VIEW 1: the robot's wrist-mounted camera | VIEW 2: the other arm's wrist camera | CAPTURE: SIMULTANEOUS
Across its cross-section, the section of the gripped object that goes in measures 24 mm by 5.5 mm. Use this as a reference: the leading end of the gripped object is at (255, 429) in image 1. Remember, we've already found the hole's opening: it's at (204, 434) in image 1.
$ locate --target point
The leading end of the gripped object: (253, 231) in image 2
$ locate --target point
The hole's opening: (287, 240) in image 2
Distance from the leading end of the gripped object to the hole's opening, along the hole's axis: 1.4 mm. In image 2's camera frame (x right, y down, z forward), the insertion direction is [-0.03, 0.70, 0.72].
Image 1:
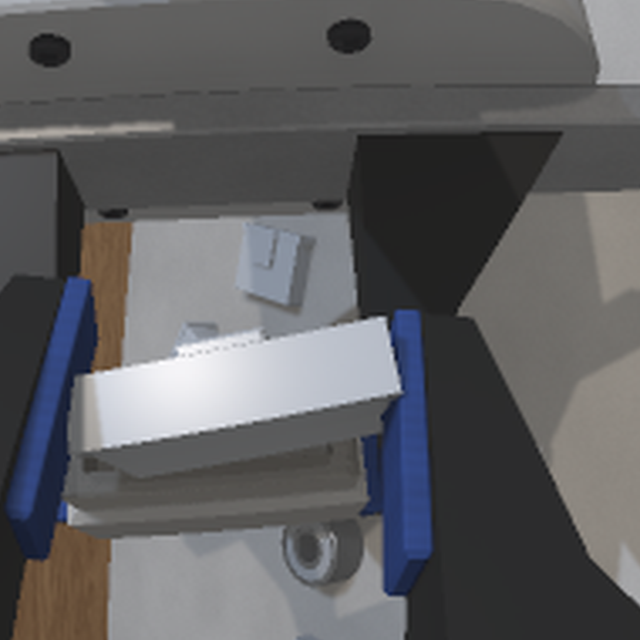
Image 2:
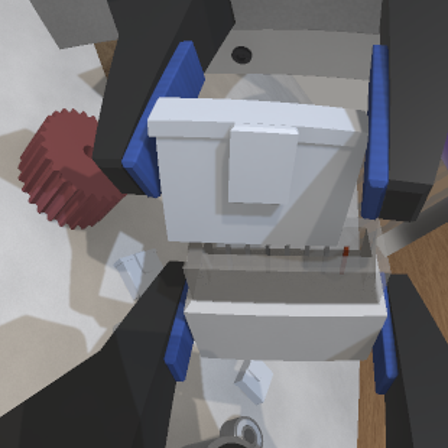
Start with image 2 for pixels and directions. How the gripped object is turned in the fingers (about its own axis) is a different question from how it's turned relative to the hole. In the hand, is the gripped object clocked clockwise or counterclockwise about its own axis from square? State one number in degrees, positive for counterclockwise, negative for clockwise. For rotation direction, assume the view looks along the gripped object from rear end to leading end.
15
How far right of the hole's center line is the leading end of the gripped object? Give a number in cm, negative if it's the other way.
-0.50
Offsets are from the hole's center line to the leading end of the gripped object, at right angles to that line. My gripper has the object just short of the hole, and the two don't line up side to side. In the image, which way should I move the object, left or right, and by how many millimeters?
Right, 5.0 mm
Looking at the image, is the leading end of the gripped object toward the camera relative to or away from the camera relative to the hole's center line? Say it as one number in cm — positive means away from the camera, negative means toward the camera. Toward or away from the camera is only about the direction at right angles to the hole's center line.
0.05
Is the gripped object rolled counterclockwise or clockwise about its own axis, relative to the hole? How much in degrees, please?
counterclockwise, 5 deg
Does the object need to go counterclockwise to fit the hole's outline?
No
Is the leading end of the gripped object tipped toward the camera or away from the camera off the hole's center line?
toward
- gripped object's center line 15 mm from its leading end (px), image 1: (233, 398)
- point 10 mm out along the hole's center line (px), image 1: (195, 410)
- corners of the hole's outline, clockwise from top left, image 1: (81, 413), (326, 393), (333, 452), (83, 472)
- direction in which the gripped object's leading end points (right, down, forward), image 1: [0.10, 0.38, 0.92]
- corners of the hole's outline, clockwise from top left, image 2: (208, 224), (366, 227), (372, 256), (202, 253)
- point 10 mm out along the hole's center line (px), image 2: (289, 187)
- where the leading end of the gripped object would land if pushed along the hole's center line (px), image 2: (253, 238)
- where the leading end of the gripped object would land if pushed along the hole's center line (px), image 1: (256, 432)
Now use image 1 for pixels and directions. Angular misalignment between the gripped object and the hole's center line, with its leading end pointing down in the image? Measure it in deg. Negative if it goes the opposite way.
-2
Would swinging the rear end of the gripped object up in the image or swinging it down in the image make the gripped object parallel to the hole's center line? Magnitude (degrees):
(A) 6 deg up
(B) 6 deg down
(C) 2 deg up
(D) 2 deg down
C
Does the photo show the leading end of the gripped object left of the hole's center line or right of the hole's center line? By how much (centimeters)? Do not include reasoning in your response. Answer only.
right, 0.50 cm
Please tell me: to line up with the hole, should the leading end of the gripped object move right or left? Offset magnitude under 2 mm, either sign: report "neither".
left
